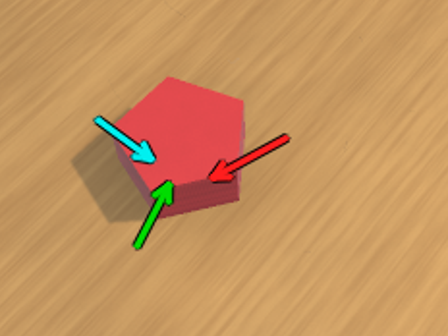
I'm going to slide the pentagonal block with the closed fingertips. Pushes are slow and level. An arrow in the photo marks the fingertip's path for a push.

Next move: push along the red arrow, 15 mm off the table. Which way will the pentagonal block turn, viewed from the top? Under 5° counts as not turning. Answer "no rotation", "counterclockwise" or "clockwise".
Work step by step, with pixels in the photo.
The push goes from [286, 138] to [213, 177].
In the photo, it goes mostly left.
The center of mass is at [184, 148].
The push's line passes below the center of mass.
Pushing left, below the center of mass, turns it clockwise.
Answer: clockwise
